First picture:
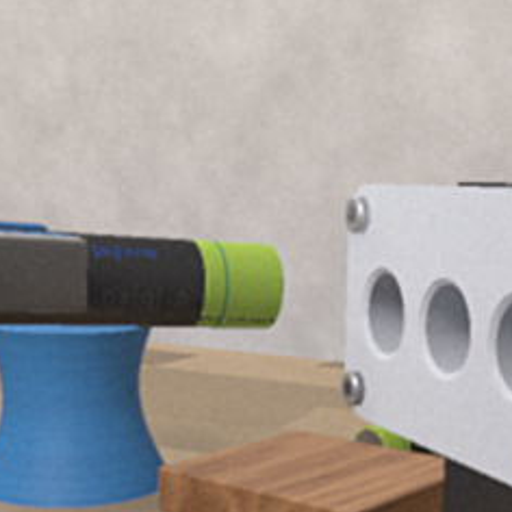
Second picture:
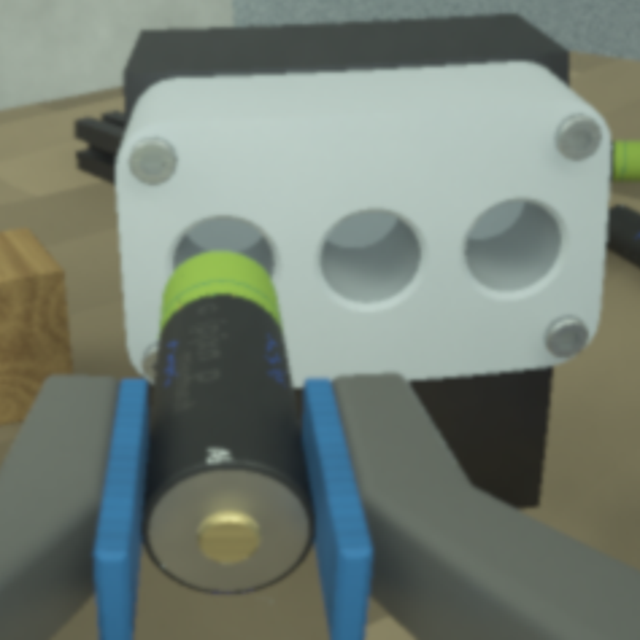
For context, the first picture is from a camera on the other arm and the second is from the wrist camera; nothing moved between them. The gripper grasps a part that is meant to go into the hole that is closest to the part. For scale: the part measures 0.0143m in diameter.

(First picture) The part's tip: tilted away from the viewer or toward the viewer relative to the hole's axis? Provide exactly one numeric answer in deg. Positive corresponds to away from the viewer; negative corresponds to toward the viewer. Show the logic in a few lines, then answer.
If it were straight, the part would be seen about 68° from end-on
It's seen about 66° from end-on
Its tail end leans 68 - 66 = 2° toward the viewer, so its tip points away from the viewer
So: 2
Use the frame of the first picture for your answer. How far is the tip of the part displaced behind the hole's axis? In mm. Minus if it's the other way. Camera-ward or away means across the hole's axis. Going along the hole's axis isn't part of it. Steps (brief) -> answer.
The first picture: tip at (267, 286), hole at (382, 314)
The second picture: tip at (219, 302), hole at (223, 267)
Let g be the gap along the axis, d the offset away from the first picture's camera, and s the offset downward in the first picture
s ≈ -5.2 mm
In the first picture it looks 19.4 mm out along the axis: 0.88 g + 0.47 d + 0.01 s = 19.4
In the second picture it looks -0.3 mm across the axis (right is positive): -0.98 d + 0.17 s = -0.3
Solving: g = 22.4 mm, d = -0.6 mm
So: -0.6
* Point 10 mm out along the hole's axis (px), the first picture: (332, 315)
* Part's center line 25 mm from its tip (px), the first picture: (123, 281)
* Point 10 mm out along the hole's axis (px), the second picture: (222, 297)
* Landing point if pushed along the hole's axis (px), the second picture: (222, 235)
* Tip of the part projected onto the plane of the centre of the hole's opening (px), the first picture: (383, 285)
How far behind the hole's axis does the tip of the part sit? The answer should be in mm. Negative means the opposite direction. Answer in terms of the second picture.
-5.2
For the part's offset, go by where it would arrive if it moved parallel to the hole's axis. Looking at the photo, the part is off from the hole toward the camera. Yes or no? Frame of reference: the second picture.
Yes
